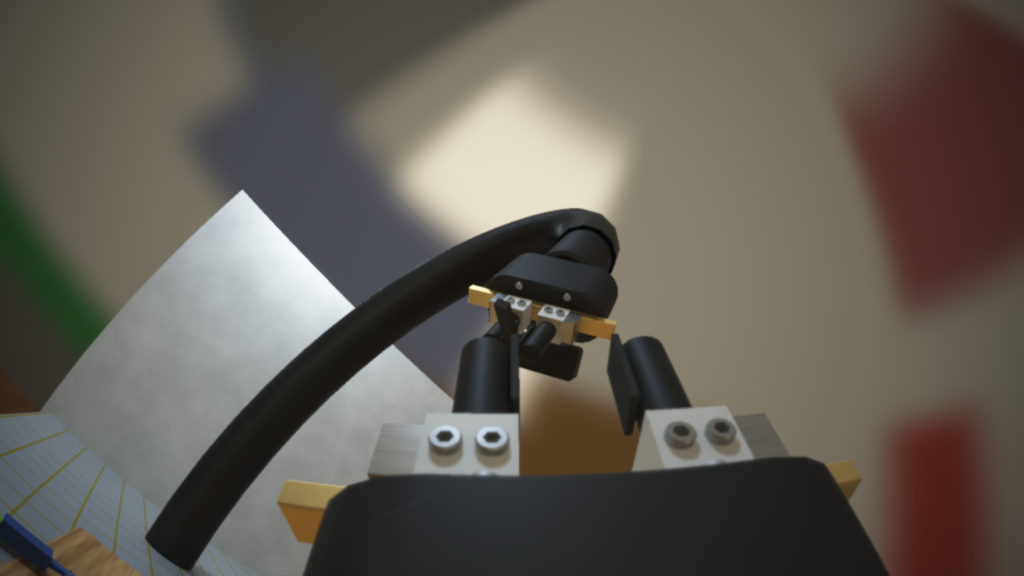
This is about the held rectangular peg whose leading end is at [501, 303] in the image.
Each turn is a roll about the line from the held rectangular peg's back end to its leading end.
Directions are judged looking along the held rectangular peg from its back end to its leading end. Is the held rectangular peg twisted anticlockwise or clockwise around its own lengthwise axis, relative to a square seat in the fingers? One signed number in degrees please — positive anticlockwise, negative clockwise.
+10
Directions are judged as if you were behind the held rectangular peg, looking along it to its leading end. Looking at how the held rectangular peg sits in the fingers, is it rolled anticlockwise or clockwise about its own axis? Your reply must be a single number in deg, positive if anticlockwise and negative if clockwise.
+10
